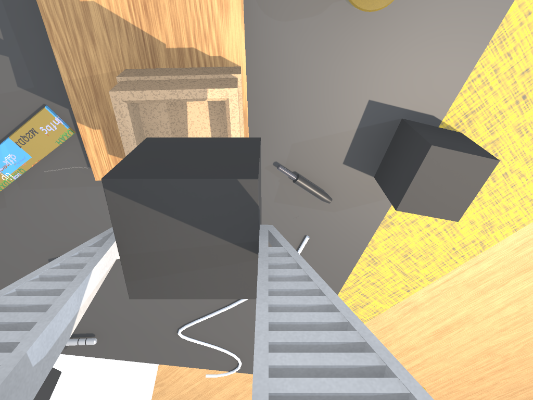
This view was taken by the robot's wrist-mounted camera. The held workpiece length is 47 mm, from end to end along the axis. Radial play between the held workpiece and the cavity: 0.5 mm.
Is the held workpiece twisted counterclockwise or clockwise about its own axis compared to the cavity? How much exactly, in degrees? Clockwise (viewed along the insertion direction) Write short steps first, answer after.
Across its leading end, its midline runs from (155, 189) to (261, 189)
Matched to the cavity, that would run from (155, 189) to (261, 188)
So it's rolled about 1° clockwise
=> 1° clockwise
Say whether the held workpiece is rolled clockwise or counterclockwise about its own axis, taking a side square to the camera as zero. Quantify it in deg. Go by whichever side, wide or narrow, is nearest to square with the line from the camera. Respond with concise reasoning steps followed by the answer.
Across its leading end, its midline runs from (155, 189) to (261, 189)
Square to the camera, that would run from (156, 170) to (257, 207)
So it's rolled about 22° counterclockwise
=> 22° counterclockwise
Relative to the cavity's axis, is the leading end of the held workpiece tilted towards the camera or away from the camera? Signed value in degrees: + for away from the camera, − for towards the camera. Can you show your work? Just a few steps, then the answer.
If it were straight, the held workpiece would be seen about 32° from end-on
It's seen about 27° from end-on
Its rear end leans 32 - 27 = 5° towards the camera, so its leading end points away from the camera
=> 5
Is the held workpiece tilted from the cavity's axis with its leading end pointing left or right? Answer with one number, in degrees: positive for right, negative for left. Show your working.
Leading end at (208, 189)
30 mm back along its center line: (196, 221)
If it were straight, that would be at (202, 228)
The difference has a component of 7.8 px left
At about 2.55 px/mm, that's 7.8 / 2.55 = 3.1 mm
Its rear end leans asin(3.1 / 30) = 6° that way, so its leading end points right
=> 6
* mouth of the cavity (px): (182, 148)
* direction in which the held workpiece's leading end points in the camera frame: [0.00, -0.45, 0.89]
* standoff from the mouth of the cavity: 40.3 mm
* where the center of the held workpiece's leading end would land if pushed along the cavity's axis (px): (213, 152)
